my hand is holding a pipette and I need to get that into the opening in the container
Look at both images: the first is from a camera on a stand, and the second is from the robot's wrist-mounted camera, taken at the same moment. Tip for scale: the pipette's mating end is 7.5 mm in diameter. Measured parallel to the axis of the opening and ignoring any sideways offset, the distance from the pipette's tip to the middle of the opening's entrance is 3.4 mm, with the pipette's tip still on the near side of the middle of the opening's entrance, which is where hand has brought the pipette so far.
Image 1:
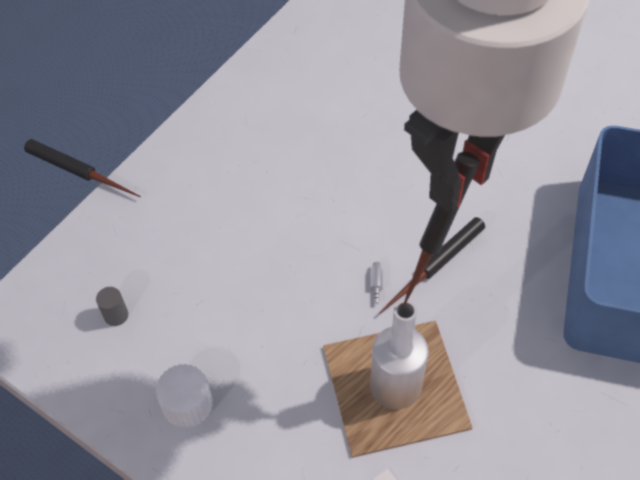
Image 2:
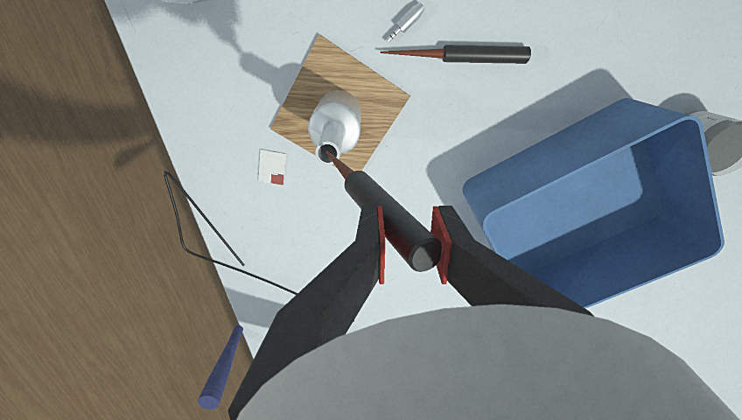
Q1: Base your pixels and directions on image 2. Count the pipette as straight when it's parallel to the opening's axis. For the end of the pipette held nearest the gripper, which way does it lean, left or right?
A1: right

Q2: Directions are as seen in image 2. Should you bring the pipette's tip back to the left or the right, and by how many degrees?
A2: The right, 20°

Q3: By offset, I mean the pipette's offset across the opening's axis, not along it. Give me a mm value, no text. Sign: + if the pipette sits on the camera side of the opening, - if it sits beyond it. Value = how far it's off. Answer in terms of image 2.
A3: 1.9
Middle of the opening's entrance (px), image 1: (405, 310)
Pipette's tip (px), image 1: (403, 305)
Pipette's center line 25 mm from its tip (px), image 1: (415, 279)
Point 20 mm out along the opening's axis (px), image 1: (407, 295)
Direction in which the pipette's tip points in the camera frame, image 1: [-0.23, 0.72, 0.65]
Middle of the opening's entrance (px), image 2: (327, 153)
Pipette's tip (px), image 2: (327, 152)
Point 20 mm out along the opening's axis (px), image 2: (324, 164)
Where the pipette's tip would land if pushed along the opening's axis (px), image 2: (327, 150)
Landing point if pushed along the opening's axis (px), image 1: (403, 308)

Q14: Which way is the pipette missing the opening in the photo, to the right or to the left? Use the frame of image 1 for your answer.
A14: It's missing it to the left.

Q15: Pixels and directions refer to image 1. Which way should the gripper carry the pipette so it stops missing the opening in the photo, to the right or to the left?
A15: It should carry it to the right.
